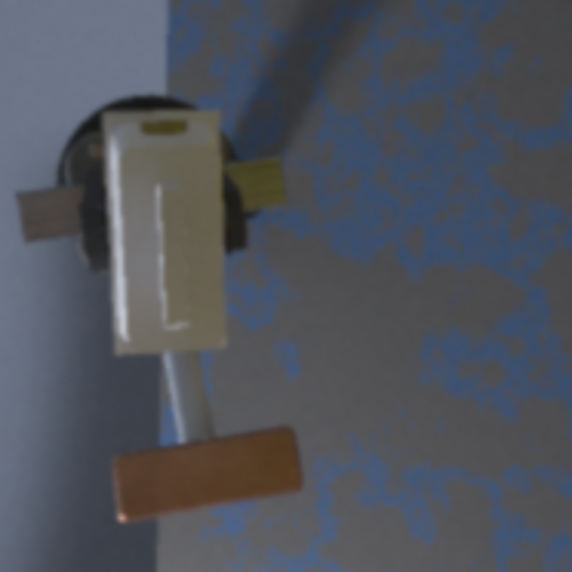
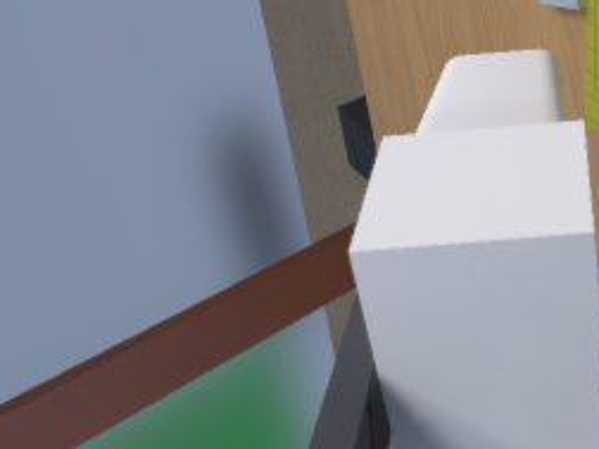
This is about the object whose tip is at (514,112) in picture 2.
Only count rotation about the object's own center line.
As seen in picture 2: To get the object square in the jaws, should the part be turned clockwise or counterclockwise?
clockwise
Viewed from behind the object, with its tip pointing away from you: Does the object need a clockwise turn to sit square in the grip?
yes
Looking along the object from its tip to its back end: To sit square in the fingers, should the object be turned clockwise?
no
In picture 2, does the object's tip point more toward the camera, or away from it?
away
